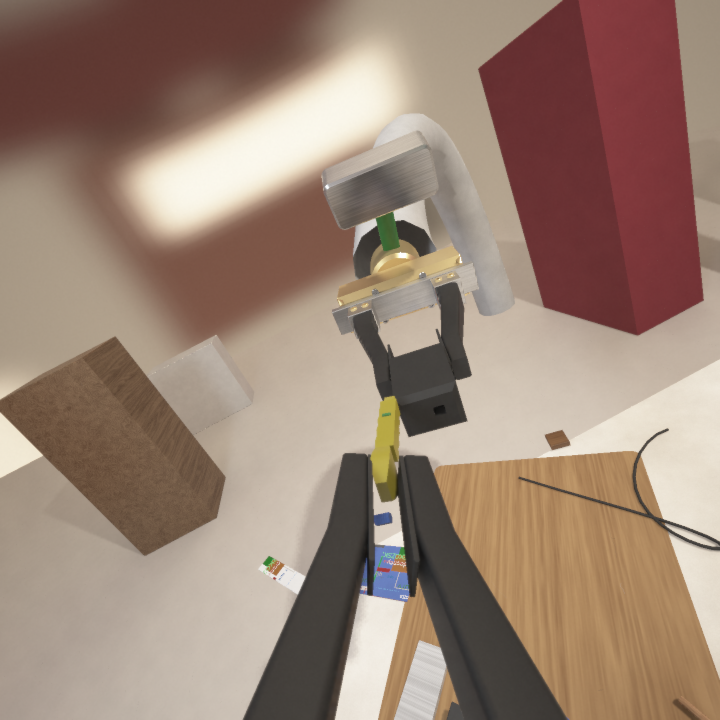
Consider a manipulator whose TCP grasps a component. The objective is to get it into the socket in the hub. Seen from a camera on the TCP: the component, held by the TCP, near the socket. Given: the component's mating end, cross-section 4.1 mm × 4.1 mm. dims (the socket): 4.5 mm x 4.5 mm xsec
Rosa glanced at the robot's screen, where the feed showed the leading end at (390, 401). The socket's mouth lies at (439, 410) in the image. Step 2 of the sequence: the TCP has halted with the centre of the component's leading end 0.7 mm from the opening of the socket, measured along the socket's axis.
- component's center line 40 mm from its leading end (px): (385, 468)
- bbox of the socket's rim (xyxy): [432, 404, 446, 416]
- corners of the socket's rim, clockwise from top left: (432, 407), (443, 404), (446, 413), (435, 416)
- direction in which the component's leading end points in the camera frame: [0.11, -0.39, 0.91]
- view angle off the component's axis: 29°
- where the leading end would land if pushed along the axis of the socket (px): (390, 400)
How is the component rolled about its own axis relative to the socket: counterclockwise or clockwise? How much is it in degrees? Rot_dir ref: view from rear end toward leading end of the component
Unclear from this view: probably between 28° clockwise and 1° counterclockwise. A closer look or another angle would help.
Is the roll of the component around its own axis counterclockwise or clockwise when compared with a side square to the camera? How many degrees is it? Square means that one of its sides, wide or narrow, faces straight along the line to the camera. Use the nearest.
Can't tell exactly from this view: somewhere between 4° clockwise and 24° counterclockwise. A closer look or another angle would help.
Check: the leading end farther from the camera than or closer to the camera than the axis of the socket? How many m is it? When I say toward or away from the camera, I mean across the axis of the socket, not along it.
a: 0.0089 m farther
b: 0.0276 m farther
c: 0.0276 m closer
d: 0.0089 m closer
d
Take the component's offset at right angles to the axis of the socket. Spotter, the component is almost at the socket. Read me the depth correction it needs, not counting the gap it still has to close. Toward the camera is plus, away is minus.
-8.9 mm
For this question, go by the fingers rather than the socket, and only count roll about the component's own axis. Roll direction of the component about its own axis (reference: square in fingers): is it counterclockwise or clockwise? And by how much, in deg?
Hard to tell from this view: somewhere between 9° counterclockwise and 37° counterclockwise. A closer look or another angle would help.
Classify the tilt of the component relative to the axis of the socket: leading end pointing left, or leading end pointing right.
right
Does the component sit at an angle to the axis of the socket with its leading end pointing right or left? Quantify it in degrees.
right, 4°
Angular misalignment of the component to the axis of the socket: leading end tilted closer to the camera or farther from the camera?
farther
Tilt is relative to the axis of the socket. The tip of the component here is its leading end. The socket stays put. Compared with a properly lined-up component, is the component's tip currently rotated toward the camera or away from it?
The tip is rotated 7° away from the camera.
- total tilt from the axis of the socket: 8°
